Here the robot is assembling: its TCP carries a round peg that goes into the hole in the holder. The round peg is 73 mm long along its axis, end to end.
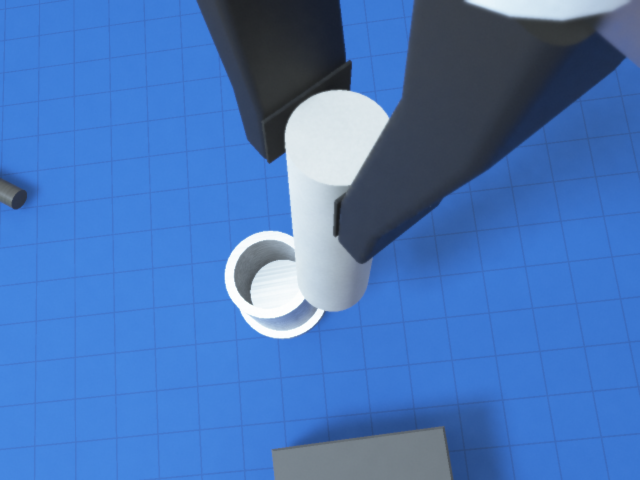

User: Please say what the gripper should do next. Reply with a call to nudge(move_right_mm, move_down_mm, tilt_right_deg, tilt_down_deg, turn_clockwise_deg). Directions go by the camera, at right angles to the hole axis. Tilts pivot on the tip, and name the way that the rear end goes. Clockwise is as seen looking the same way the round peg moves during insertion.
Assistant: nudge(-18.0, -2.6, -6, 7, 0)

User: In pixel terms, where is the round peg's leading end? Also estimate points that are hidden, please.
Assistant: (332, 277)

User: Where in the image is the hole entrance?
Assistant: (268, 273)

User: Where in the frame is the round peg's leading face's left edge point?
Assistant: (297, 276)

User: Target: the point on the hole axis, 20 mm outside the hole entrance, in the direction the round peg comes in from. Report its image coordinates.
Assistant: (254, 256)

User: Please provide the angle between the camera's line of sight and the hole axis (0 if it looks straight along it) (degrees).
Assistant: 16

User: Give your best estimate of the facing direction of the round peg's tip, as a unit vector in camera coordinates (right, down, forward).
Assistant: [0.00, 0.37, 0.93]

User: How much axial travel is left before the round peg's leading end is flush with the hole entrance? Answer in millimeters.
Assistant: 5.5 mm

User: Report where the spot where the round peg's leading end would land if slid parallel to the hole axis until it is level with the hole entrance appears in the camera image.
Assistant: (334, 281)

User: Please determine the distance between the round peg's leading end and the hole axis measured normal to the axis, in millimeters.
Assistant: 18.1
